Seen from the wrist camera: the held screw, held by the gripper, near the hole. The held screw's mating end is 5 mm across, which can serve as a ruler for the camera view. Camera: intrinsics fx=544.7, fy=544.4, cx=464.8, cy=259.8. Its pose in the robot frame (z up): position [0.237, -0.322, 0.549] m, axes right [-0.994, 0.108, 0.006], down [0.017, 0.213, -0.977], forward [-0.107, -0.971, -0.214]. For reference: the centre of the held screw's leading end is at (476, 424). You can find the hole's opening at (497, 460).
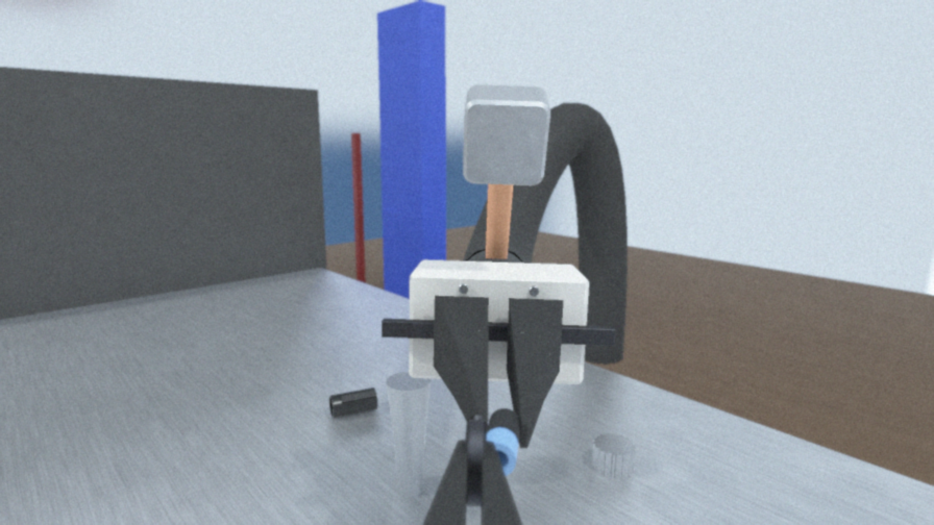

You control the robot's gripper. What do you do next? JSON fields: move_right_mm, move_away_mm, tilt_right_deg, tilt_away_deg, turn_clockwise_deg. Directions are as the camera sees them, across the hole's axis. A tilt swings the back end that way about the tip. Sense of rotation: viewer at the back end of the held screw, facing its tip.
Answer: {"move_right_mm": 7.3, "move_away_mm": 12.4, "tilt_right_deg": -7, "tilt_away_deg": 0, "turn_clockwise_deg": 0}
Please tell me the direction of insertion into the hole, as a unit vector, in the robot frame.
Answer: [-0.26, -0.96, -0.07]
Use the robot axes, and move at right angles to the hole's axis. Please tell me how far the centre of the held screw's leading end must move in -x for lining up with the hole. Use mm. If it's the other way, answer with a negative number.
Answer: 4
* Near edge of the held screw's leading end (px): (478, 415)
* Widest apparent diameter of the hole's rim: 22 px
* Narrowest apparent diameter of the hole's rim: 20 px
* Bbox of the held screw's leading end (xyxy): [466, 415, 486, 433]
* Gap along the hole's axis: 9 mm
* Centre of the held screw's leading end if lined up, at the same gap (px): (494, 478)
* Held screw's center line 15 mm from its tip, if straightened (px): (466, 454)
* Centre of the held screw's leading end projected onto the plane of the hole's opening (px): (481, 409)
